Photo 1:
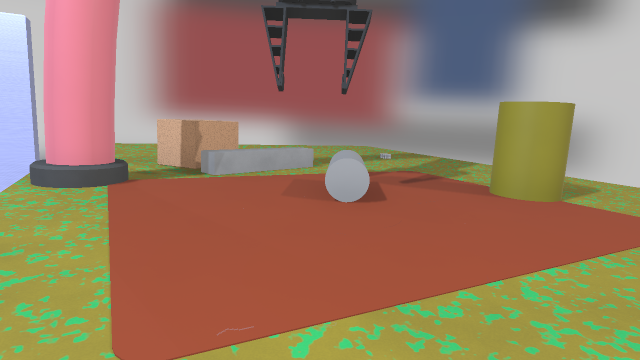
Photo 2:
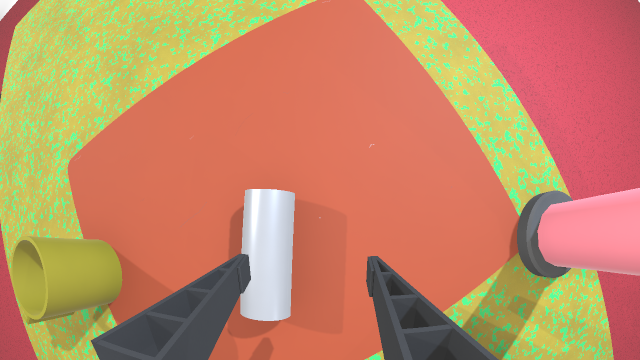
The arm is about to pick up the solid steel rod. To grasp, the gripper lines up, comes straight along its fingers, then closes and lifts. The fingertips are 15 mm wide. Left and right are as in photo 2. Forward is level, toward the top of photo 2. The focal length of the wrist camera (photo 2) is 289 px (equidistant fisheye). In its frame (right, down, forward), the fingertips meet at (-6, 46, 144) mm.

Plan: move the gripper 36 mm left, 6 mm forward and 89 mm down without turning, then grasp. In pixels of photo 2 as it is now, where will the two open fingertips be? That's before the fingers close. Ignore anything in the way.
(239, 246) and (310, 248)

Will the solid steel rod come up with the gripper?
Yes
